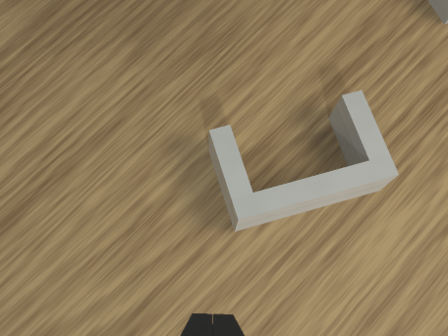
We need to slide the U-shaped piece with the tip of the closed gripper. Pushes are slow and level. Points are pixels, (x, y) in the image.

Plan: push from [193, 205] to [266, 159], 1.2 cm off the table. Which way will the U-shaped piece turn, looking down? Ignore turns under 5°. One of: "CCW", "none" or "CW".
CW
